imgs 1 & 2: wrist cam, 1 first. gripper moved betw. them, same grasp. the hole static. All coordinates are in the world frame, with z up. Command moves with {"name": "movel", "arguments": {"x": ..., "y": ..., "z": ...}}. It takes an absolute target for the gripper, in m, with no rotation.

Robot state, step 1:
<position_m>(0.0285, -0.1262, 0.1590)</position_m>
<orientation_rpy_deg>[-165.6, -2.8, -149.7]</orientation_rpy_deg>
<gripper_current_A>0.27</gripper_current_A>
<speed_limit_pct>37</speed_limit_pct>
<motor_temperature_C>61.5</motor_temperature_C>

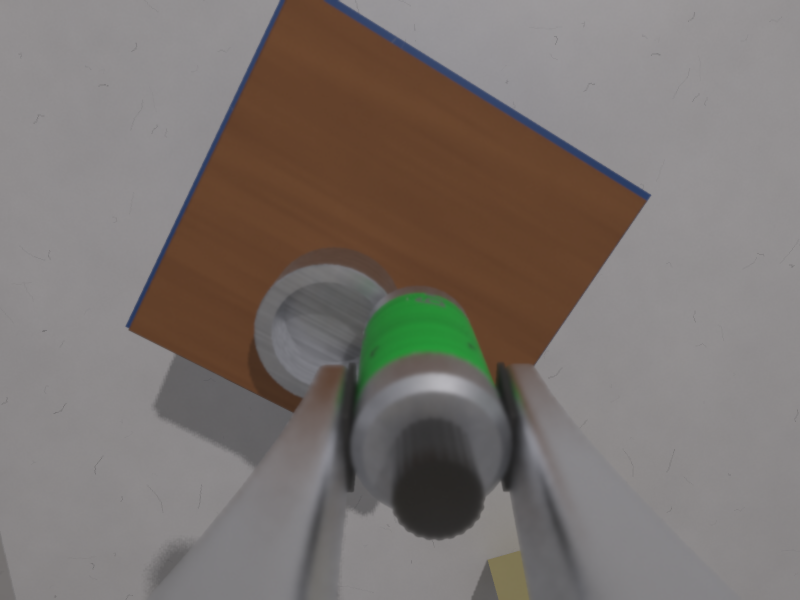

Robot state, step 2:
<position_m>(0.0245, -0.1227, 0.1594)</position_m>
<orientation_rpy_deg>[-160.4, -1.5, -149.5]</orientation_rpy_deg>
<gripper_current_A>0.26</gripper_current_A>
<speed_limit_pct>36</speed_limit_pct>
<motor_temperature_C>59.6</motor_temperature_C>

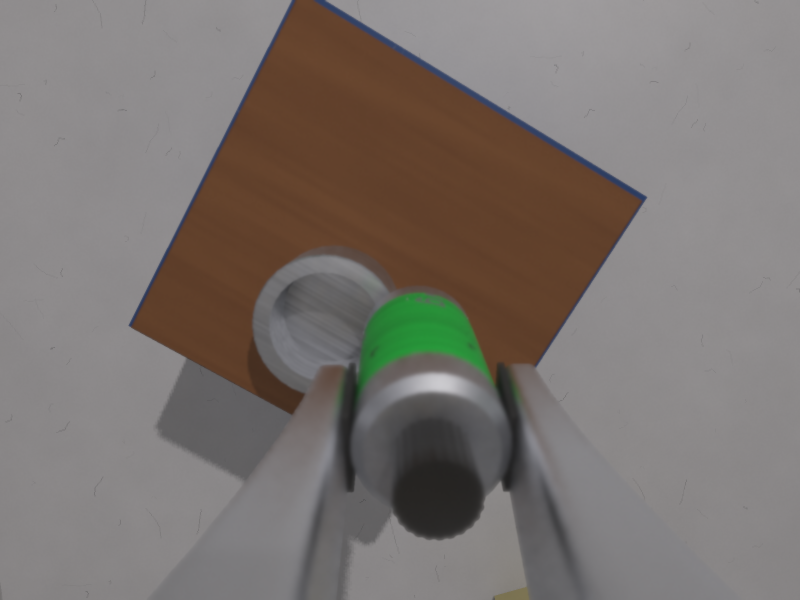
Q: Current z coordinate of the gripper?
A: 0.1594

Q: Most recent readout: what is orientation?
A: [-160.4, -1.5, -149.5]
